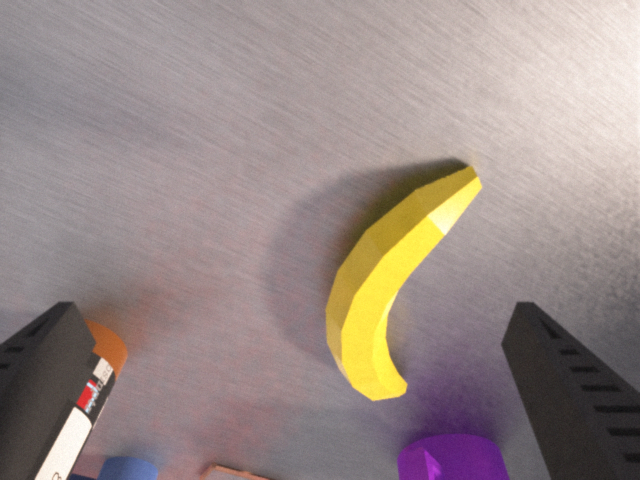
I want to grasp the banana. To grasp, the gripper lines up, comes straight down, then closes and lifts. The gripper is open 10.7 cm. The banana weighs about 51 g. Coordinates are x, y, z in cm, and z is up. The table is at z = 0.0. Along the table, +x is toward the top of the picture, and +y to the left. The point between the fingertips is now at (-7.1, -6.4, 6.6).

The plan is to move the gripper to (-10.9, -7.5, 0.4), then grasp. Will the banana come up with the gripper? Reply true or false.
true
